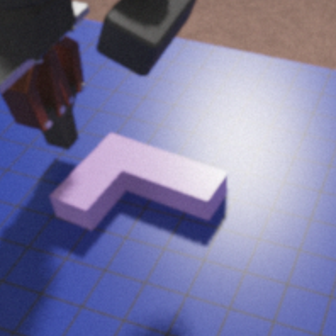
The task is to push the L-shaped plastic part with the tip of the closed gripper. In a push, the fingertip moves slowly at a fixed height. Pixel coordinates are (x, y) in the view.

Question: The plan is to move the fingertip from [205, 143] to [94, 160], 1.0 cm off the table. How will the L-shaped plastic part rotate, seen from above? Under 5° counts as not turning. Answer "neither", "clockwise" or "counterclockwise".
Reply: counterclockwise
